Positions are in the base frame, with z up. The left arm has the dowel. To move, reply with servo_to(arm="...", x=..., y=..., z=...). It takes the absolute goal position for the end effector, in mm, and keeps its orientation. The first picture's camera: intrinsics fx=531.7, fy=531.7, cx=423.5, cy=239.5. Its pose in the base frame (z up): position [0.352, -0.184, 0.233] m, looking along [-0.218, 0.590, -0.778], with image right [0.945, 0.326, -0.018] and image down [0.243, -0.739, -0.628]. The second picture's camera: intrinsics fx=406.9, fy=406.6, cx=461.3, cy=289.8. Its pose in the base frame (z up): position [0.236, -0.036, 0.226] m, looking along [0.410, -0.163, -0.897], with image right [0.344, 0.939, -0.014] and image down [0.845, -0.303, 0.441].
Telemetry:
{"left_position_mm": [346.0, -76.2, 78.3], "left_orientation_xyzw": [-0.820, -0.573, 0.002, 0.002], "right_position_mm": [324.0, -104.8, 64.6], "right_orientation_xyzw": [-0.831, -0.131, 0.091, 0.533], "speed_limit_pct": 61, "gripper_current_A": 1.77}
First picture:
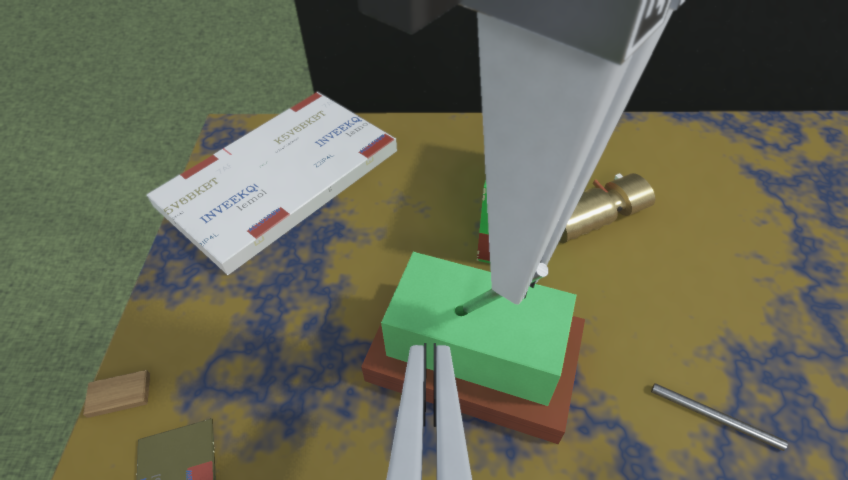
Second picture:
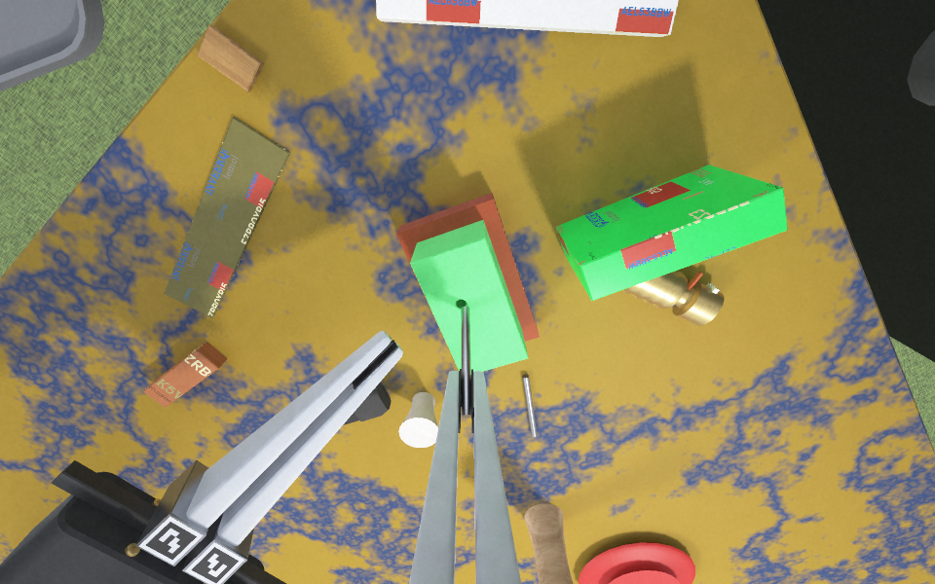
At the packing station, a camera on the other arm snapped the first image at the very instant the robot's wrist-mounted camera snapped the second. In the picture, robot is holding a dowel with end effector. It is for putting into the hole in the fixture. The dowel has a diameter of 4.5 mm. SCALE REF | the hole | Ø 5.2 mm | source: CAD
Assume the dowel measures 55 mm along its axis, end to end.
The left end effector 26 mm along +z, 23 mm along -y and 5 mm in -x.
servo_to(arm="left", x=341.0, y=-99.2, z=104.3)
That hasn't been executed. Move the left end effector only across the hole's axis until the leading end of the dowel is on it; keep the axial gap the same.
servo_to(arm="left", x=343.6, y=-77.5, z=78.3)
